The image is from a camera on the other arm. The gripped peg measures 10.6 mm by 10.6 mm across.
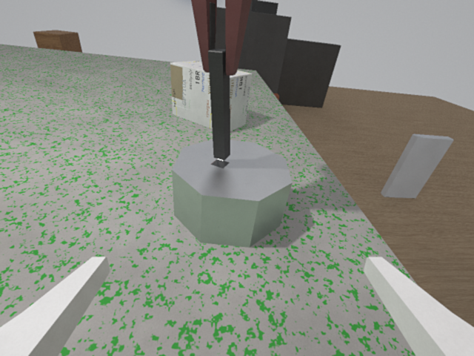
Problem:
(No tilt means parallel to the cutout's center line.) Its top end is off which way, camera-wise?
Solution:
Toward the camera.

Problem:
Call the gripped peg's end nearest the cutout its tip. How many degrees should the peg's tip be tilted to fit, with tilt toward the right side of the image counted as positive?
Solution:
-5°

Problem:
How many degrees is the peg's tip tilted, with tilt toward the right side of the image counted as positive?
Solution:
5°

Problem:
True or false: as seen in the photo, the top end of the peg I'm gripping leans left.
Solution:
True
